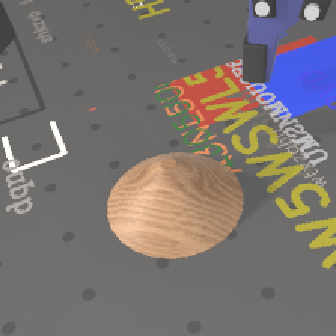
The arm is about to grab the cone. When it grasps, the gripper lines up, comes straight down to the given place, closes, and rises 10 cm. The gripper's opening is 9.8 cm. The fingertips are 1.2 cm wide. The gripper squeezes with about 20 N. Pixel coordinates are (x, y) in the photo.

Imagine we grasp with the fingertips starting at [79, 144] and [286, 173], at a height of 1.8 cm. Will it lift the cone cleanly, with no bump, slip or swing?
No.
